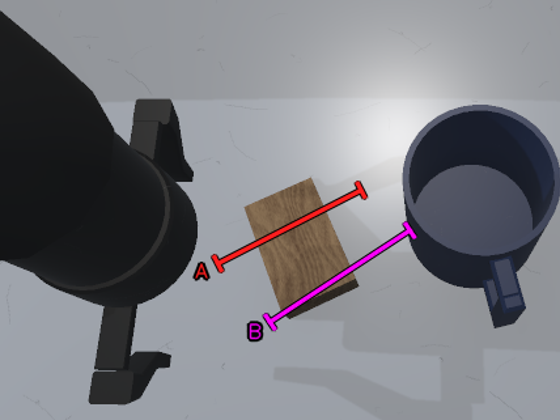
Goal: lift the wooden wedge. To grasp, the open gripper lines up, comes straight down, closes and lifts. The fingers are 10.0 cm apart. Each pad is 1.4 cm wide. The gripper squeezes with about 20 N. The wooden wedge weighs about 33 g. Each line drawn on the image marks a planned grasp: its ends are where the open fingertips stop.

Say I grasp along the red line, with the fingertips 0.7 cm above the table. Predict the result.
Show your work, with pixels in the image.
Open fingertips: (217, 263) and (361, 190)
Way in: clear.
The fingers overlap it by 0.6 cm from their tips.
Width at the pads: 4.6 cm
Once gripped, the pads press on it head-on.
Weight: about 33 g
Center of mass: (305, 258), 2.3 cm horizontally from the middle of where it's gripped
The pads can hold that.
Answer: It's held firmly, and lifts cleanly.
